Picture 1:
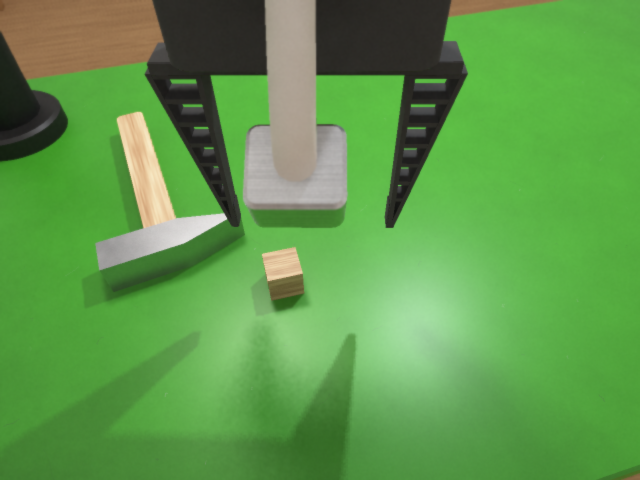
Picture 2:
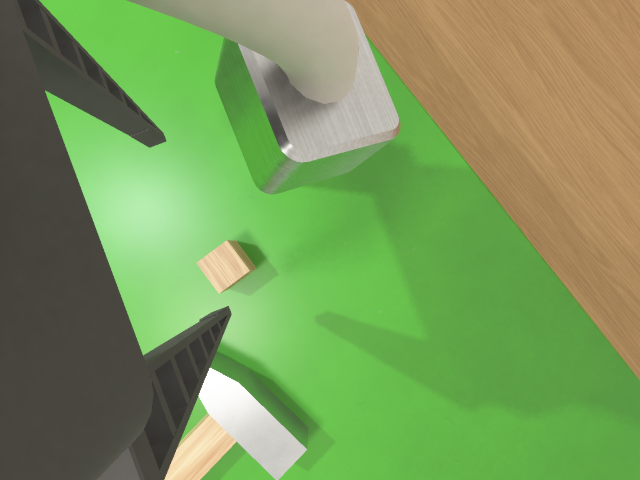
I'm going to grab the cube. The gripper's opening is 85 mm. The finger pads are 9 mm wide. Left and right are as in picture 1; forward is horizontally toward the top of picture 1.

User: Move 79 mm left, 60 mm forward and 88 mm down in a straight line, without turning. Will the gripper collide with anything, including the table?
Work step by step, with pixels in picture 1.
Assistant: Path of the gripper's tip: [312, 221] to [220, 240]
Height above the table: 70 mm to -17 mm
After 67 mm, a finger hits the hammer at [197, 235].
Answer: Yes.
